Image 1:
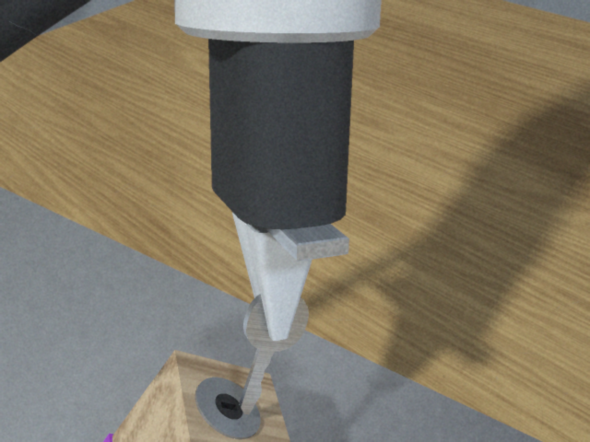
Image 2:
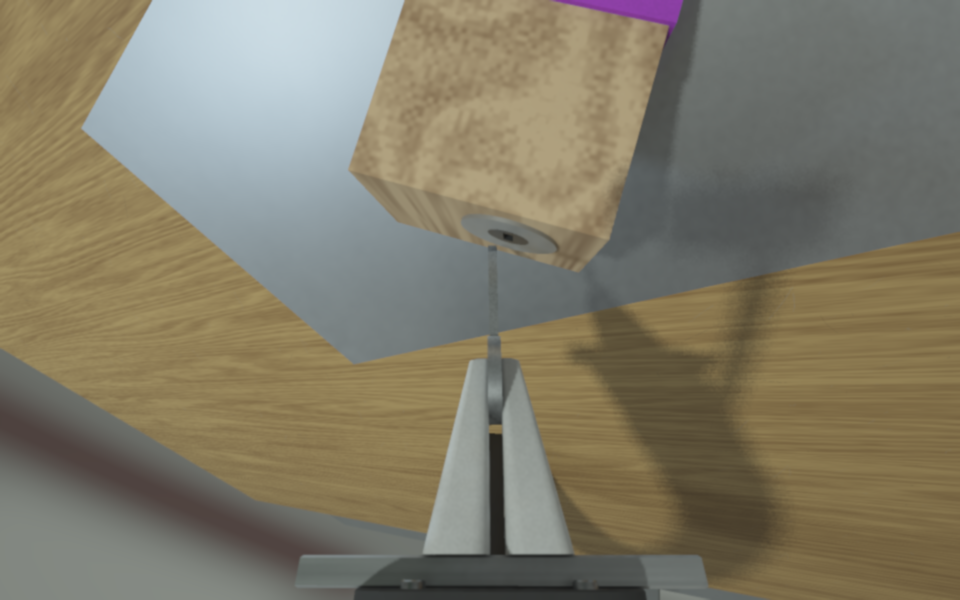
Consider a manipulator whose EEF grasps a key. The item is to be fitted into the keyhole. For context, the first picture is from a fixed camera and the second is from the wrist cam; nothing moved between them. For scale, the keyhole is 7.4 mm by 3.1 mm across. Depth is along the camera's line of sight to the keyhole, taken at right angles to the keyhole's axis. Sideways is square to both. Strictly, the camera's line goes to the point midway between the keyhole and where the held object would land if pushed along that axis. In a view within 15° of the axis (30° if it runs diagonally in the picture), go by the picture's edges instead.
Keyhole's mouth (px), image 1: (229, 406)
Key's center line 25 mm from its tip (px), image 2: (493, 323)
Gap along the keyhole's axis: 3.0 mm
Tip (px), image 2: (492, 246)
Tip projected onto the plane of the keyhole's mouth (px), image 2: (495, 237)
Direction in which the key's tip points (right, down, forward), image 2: [-0.01, -0.96, 0.27]
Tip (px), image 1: (245, 412)
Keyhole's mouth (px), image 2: (508, 237)
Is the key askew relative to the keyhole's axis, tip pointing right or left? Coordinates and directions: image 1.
Right
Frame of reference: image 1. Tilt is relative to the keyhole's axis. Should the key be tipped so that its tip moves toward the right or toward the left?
Its tip should move toward the left.
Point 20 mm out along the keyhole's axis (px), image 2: (489, 299)
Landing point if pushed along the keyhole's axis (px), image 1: (241, 417)
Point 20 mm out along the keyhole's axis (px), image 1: (254, 374)
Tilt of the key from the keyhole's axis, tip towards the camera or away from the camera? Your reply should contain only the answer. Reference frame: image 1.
Towards
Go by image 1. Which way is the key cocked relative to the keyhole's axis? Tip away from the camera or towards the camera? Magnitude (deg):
7° towards
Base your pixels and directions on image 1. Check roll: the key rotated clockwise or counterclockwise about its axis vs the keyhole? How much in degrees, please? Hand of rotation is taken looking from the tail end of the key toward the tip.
1° clockwise
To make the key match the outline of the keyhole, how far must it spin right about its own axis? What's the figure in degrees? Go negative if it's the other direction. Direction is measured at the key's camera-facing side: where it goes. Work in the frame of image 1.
+1
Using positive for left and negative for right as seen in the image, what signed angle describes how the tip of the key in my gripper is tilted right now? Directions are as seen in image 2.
17°
